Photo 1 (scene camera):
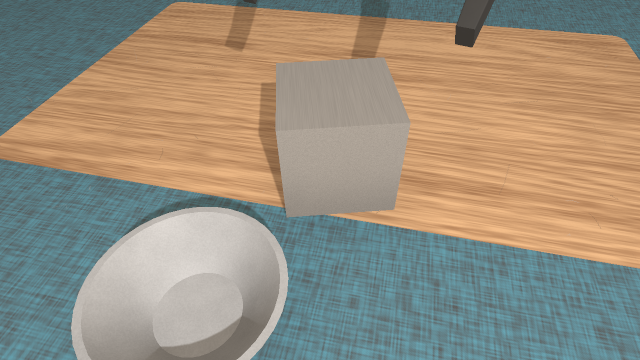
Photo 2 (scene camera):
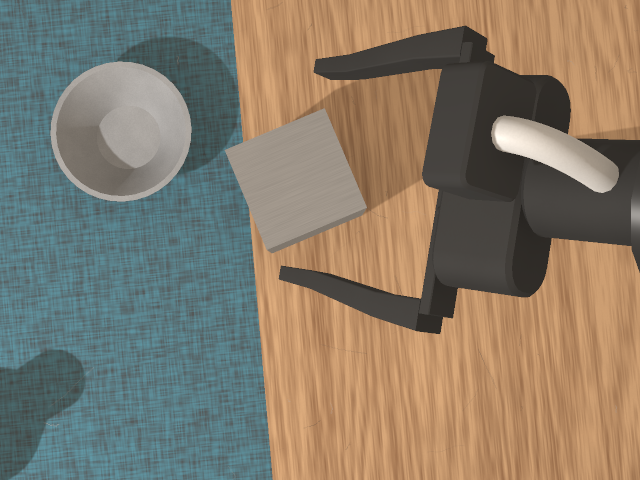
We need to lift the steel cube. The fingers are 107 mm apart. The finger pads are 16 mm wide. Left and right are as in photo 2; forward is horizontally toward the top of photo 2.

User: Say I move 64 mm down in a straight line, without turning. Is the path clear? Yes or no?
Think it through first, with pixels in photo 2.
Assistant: Path of the gripper's tip: (306, 171) to (307, 183)
Height above the table: 102 mm to 37 mm
Nothing is in the way.
Answer: Yes
